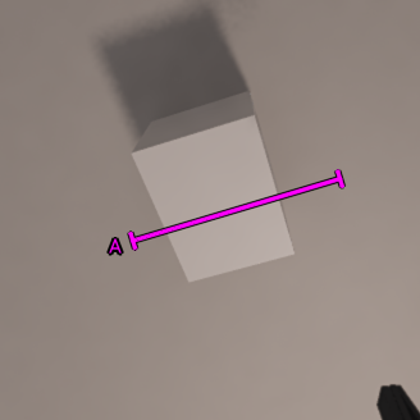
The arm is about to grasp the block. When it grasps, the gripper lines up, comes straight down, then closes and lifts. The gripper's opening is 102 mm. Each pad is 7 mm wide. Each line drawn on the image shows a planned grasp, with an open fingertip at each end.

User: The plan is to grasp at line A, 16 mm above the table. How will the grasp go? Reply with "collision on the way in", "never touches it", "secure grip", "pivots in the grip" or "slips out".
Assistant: secure grip
